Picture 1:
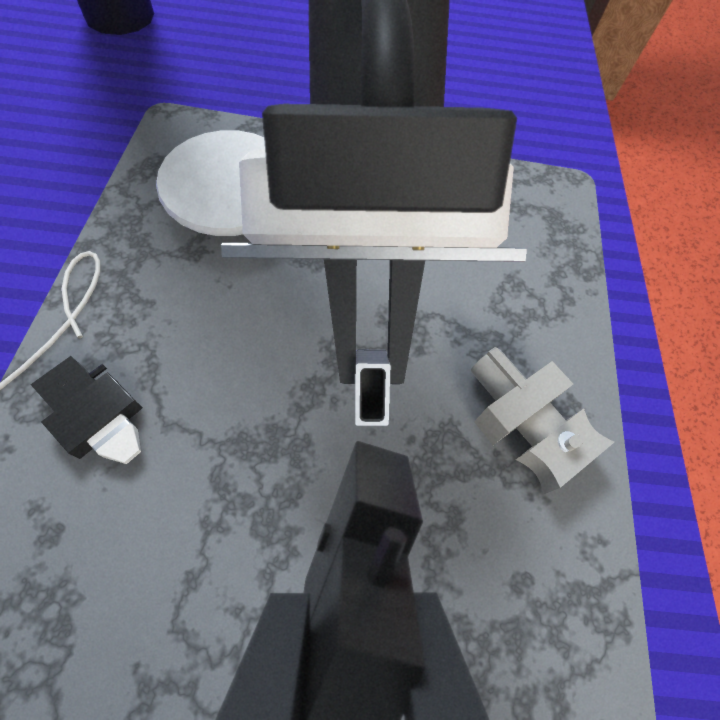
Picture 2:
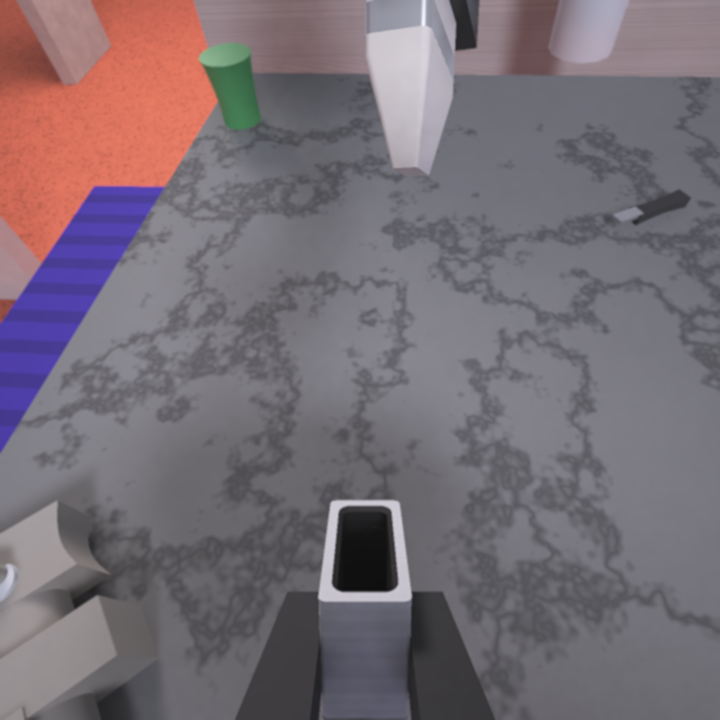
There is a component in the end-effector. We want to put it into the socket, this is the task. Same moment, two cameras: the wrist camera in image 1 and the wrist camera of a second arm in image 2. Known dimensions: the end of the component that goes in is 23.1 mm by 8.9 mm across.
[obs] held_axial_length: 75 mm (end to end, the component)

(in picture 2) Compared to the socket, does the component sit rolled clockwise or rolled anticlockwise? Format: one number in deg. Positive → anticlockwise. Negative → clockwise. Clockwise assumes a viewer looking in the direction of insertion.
-18
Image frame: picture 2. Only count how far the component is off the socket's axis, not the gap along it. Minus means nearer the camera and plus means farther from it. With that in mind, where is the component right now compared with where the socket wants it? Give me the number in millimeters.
+2.7 mm
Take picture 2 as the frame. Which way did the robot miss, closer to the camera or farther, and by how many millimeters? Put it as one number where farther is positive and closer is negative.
+2.7 mm
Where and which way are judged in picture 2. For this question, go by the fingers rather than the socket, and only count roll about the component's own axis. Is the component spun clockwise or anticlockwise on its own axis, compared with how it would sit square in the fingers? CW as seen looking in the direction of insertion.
clockwise
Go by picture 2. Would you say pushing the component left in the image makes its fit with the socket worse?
No
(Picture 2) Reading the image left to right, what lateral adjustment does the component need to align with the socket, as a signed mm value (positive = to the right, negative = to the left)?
-7.3 mm
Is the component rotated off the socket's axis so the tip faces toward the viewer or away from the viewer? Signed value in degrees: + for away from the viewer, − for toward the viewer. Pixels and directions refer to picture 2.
0
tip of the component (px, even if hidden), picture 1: (355, 474)
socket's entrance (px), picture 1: (372, 395)
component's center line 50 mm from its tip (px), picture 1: (354, 598)
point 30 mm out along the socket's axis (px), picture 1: (375, 421)
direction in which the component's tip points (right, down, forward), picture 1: [-0.02, -0.27, 0.96]
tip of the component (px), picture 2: (411, 172)
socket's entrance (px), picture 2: (365, 542)
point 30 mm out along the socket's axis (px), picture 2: (365, 396)
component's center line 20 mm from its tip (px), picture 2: (415, 27)
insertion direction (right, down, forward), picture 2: [0.00, 0.97, 0.26]
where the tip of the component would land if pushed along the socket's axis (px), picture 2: (402, 535)
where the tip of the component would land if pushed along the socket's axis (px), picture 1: (355, 399)
